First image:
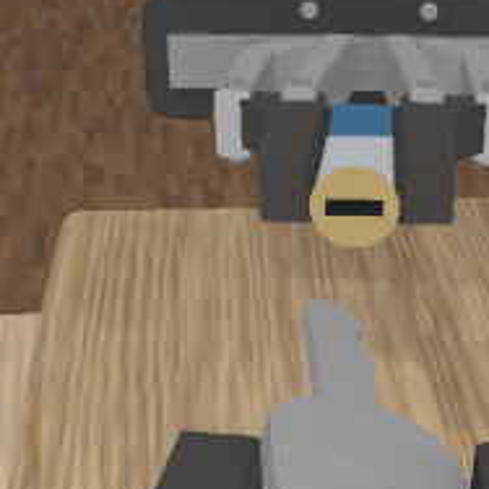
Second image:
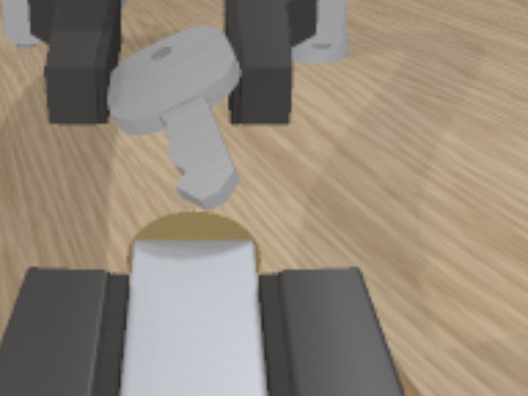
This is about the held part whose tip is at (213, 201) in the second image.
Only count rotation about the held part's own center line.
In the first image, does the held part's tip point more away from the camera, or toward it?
Away
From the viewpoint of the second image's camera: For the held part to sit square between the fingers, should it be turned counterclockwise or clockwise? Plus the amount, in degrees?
24° clockwise
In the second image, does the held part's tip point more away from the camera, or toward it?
Toward
